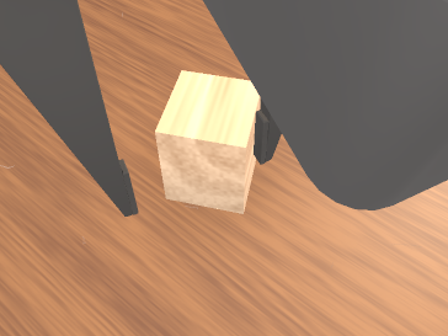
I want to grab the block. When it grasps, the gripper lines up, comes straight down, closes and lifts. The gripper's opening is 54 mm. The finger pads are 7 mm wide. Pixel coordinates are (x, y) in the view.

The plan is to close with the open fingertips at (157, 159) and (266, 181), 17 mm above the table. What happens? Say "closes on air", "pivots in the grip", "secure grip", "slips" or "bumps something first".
secure grip
